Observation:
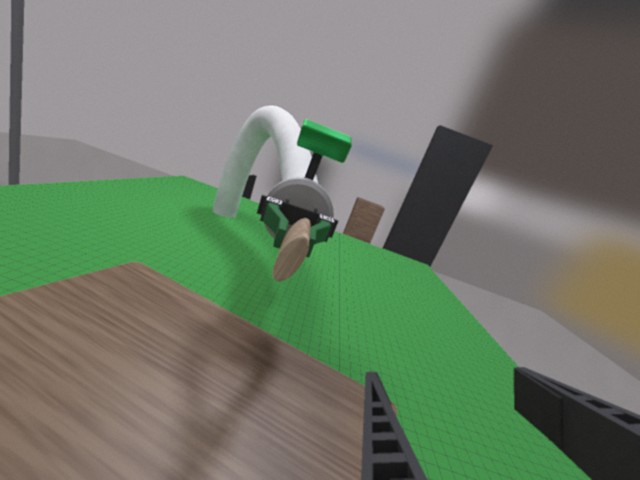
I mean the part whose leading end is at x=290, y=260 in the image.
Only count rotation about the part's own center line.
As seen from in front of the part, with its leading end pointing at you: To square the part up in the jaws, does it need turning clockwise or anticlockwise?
anticlockwise
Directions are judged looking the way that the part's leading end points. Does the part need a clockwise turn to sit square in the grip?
yes
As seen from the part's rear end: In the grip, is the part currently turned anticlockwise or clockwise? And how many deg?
14° anticlockwise
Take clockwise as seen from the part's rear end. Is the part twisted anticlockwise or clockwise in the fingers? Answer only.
anticlockwise
